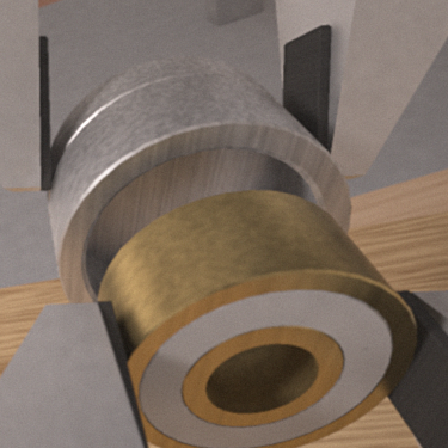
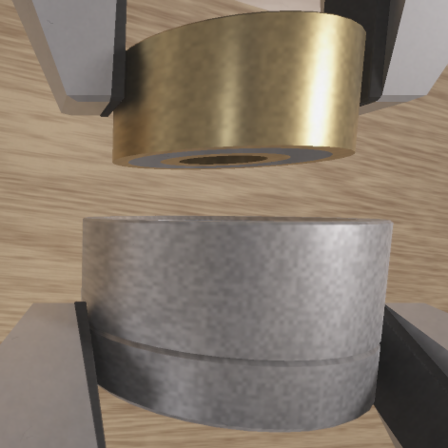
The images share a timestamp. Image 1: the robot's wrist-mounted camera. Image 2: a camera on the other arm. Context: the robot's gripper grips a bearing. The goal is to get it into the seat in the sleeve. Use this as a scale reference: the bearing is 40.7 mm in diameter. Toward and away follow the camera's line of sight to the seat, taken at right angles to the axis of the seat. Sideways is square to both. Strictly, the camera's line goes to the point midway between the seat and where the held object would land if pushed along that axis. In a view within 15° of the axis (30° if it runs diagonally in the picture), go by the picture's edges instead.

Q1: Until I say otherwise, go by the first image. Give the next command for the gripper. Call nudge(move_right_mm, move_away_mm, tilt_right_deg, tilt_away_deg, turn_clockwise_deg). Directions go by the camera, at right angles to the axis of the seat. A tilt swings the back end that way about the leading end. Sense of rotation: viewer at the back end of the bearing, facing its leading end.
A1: nudge(0.0, 0.0, 0, 0, 0)
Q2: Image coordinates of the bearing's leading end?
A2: (219, 294)
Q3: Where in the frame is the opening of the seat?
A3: (200, 254)
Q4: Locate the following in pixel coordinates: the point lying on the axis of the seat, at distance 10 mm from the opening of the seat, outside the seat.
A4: (218, 291)
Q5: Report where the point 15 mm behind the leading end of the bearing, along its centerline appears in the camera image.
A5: (253, 363)
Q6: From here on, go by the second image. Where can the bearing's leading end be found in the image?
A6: (222, 160)
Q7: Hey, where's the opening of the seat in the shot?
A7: (219, 217)
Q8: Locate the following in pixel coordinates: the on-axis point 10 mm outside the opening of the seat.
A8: (221, 164)
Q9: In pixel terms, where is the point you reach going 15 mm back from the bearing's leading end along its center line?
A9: (226, 76)
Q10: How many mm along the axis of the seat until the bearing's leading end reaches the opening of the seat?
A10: 11 mm
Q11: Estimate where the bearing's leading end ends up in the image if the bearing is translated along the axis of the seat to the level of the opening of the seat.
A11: (219, 217)
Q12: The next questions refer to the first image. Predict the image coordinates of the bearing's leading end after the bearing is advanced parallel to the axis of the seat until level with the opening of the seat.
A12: (200, 254)
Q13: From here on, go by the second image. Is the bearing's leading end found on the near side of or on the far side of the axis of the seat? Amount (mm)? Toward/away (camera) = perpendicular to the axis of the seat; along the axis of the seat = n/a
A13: 0 mm
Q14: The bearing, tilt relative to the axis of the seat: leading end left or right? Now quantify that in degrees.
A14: 0 deg
